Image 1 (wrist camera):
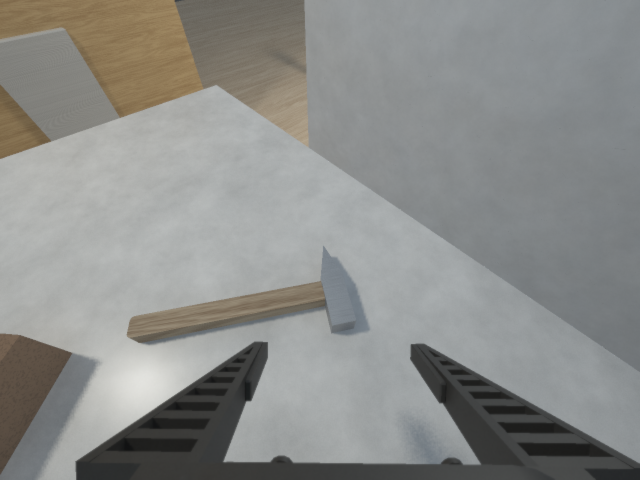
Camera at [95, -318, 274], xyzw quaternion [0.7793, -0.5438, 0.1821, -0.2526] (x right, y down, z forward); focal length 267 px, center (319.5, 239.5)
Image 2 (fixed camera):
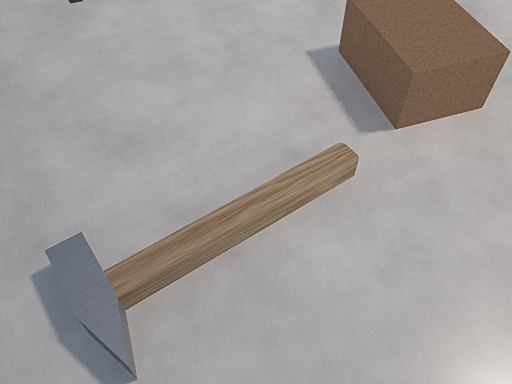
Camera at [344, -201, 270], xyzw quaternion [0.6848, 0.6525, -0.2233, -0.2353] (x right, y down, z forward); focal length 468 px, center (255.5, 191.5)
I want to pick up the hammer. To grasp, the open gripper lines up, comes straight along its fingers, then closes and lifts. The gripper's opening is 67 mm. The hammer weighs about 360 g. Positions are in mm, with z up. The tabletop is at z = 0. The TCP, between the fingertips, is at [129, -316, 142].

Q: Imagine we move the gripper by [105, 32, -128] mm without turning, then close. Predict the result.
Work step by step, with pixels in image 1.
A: Open fingertips: [302, 275] and [363, 275]
Their height above the table: 14 mm
Way in: clear.
The fingers overlap it by 15 mm from their tips.
Width at the pads: 24 mm
Once gripped, the pads press on it about 10° from head-on.
Weight: about 360 g
Center of mass: [322, 295]
The pads can hold that.
Answer: It's held firmly, and lifts cleanly.

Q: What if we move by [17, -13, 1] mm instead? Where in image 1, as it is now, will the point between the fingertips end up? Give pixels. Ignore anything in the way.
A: [374, 324]

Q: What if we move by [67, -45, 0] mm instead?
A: [448, 264]

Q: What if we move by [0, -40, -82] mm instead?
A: [386, 402]

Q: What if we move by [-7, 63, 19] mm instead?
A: [203, 304]

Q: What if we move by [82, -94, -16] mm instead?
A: [520, 281]

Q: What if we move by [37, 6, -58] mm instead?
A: [341, 317]

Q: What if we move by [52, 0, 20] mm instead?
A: [372, 241]

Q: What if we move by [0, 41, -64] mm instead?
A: [276, 352]
